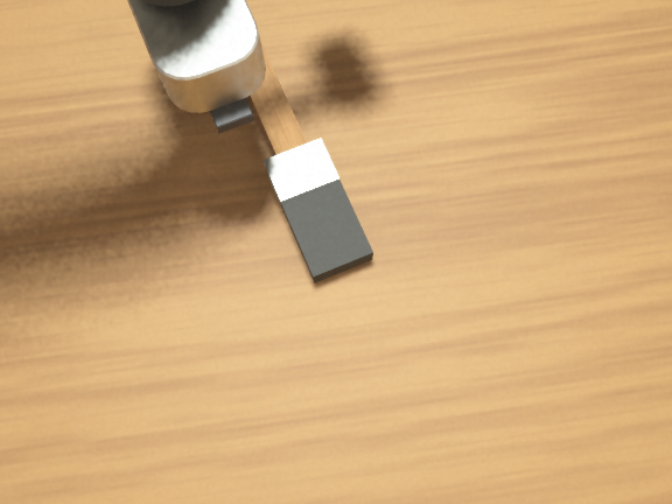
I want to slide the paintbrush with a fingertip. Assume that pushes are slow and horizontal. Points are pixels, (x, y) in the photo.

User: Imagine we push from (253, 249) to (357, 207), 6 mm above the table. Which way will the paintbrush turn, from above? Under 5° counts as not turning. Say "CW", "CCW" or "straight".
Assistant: CCW
